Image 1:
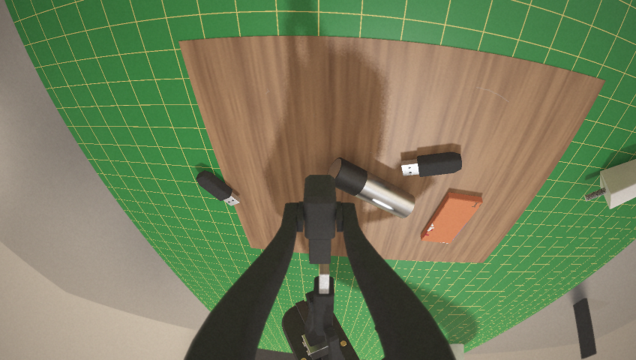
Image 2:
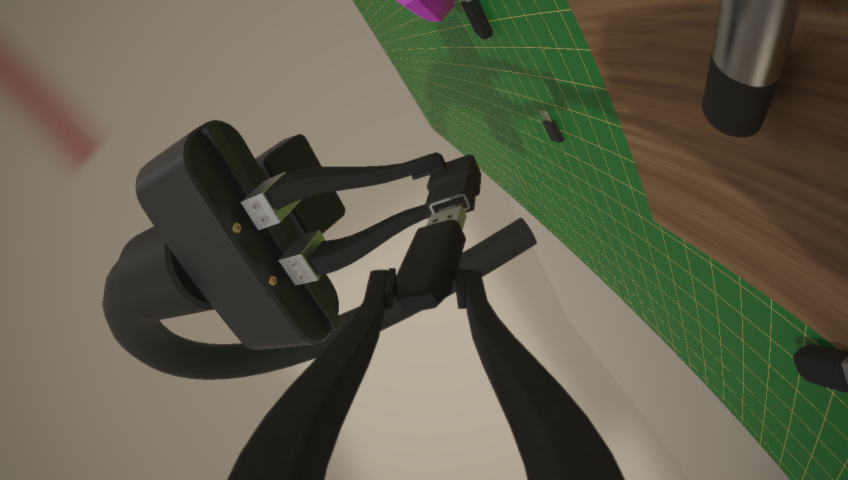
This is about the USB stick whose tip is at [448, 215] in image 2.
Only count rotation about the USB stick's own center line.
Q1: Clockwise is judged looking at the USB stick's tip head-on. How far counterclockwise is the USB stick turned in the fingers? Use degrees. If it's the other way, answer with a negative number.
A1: -25.8
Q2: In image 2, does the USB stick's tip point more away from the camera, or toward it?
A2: away
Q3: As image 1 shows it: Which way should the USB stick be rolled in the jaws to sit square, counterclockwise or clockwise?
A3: counterclockwise
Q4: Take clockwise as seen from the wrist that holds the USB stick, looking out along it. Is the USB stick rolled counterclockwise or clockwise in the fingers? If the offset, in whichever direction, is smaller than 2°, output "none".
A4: counterclockwise
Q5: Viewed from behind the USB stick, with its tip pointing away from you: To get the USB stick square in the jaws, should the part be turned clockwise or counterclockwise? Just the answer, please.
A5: clockwise
